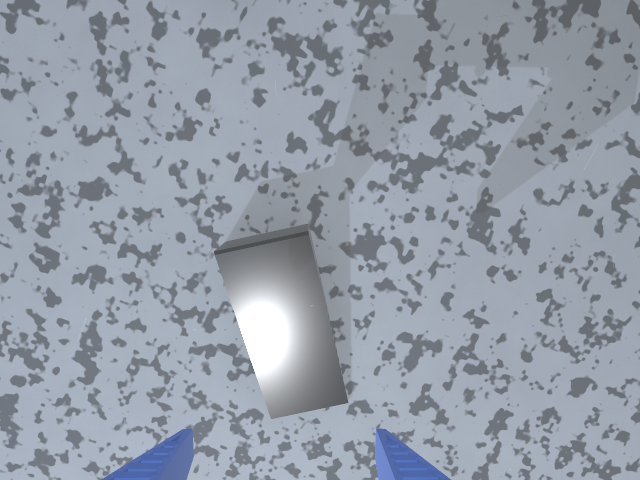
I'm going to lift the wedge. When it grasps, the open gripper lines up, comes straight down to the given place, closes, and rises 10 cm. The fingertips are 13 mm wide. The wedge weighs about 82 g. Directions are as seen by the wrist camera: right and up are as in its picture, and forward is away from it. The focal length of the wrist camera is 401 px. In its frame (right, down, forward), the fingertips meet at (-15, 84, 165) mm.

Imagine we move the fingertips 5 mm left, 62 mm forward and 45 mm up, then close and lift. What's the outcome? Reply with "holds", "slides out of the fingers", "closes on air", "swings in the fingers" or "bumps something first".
holds
